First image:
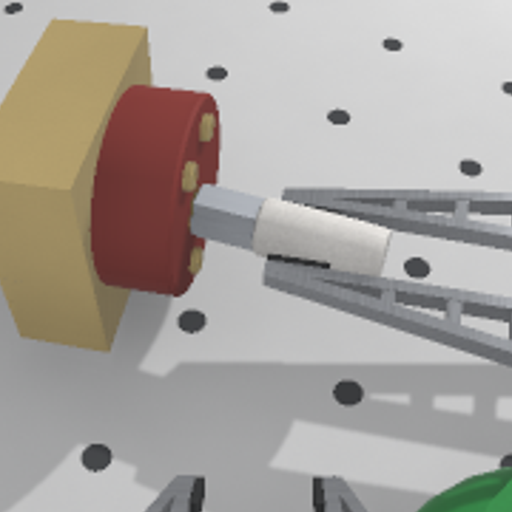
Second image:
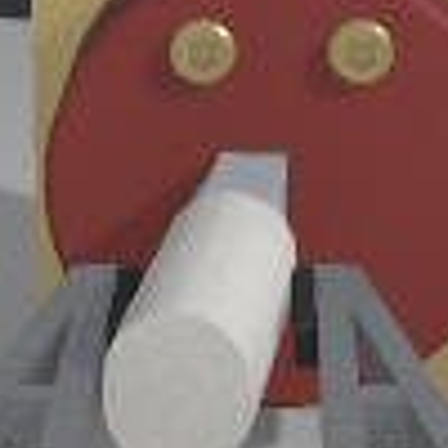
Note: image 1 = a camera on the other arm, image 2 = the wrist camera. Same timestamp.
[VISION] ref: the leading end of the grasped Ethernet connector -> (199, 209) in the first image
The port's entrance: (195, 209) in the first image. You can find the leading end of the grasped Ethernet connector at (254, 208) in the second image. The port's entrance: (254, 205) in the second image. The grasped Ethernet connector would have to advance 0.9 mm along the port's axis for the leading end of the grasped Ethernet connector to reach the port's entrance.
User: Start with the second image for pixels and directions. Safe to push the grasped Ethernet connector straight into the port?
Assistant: Not yet. Swing the grasped Ethernet connector's tail end 8 degrees to the right, pivoting on its tip. Then slide it straight in.
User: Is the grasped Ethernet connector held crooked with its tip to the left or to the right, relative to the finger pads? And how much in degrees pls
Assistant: 8 degrees right
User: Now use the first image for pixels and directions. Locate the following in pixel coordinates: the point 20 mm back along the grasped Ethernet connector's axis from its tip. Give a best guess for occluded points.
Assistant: (281, 231)
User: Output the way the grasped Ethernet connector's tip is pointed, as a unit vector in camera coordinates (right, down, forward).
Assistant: [-0.95, -0.27, 0.15]
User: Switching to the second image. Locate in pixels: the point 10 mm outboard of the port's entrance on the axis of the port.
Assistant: (254, 240)
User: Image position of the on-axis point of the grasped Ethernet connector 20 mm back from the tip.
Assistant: (223, 282)
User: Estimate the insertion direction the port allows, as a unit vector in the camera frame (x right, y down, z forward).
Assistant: [0.00, -0.19, 0.98]
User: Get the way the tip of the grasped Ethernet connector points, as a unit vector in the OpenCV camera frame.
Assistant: [0.13, -0.19, 0.97]
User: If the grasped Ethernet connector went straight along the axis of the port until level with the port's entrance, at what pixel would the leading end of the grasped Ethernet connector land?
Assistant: (254, 205)
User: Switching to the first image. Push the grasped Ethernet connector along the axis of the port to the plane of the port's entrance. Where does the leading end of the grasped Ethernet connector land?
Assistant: (195, 209)
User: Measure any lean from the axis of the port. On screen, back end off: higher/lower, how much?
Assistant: Lower, 6°
